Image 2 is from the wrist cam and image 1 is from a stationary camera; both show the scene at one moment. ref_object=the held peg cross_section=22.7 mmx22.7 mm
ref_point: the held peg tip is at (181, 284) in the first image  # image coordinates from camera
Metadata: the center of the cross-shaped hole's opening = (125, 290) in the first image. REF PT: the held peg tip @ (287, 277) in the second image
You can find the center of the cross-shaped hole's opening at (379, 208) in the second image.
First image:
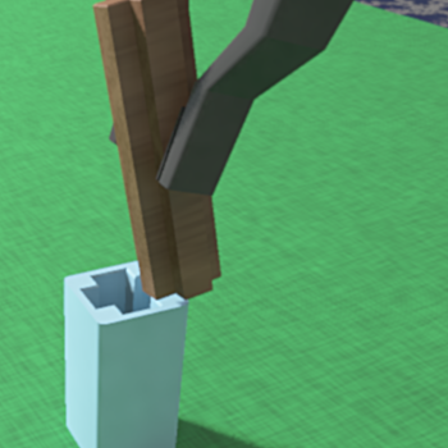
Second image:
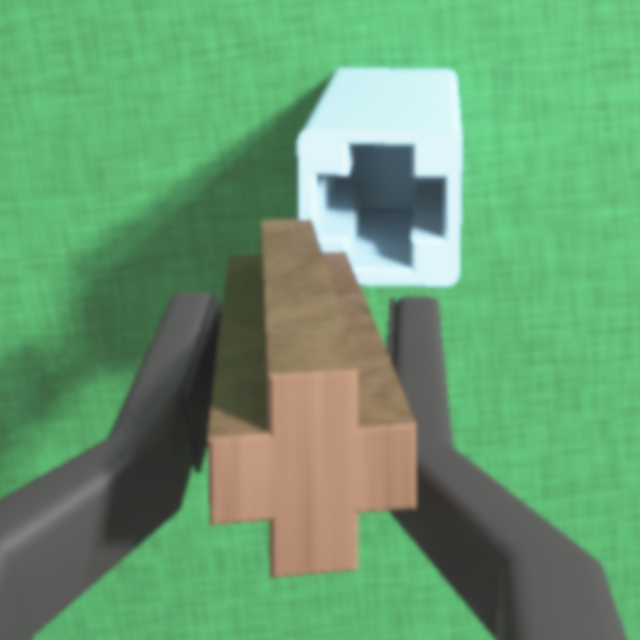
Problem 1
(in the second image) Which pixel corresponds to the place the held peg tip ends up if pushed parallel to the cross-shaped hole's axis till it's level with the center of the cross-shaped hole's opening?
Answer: (294, 260)
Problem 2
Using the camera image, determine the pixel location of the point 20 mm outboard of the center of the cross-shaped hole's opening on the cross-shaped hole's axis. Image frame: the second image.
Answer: (373, 244)
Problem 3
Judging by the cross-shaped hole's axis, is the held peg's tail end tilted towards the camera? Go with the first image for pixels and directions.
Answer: No
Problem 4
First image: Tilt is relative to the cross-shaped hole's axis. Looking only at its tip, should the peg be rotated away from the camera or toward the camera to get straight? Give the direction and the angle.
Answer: Away from the camera, 6°
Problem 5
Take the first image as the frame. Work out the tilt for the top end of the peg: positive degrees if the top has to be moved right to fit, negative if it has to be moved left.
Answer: +12°
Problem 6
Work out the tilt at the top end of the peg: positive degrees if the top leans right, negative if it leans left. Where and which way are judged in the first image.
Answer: -12°
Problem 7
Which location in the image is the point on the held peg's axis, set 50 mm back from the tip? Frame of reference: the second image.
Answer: (299, 366)
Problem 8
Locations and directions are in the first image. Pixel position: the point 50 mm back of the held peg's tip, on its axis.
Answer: (158, 125)
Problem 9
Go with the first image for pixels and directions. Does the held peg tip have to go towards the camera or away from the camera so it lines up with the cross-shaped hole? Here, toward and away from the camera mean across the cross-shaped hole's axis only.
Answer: Away
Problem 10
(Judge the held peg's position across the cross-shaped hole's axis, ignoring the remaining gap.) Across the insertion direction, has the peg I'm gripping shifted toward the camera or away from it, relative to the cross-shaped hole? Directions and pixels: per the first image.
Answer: It has shifted toward the camera.
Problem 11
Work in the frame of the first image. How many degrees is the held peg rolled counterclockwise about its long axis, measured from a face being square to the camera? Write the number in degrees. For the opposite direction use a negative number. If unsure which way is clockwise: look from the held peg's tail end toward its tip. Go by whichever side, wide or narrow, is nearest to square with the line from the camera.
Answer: 24
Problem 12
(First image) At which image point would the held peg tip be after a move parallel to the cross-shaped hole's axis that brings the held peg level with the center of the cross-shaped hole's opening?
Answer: (179, 308)
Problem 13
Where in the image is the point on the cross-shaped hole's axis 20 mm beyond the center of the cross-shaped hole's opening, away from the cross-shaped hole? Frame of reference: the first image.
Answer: (127, 235)
